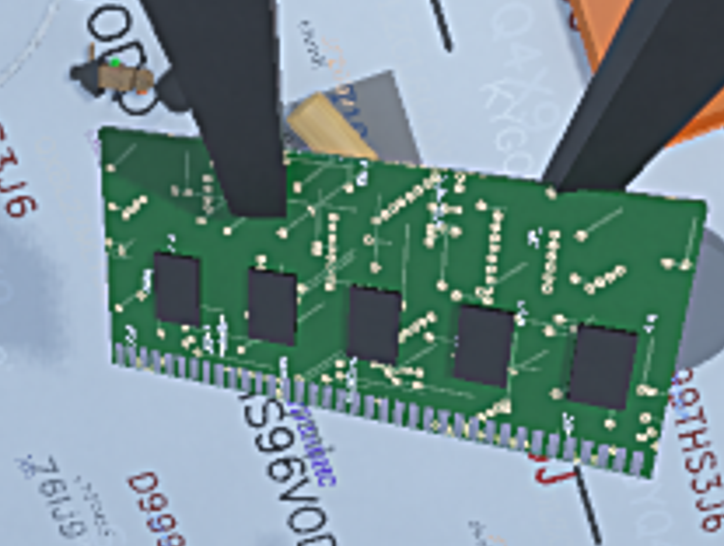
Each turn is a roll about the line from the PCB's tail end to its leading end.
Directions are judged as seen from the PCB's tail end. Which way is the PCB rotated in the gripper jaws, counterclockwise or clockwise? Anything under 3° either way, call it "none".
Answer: clockwise
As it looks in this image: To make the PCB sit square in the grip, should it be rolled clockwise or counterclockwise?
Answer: counterclockwise
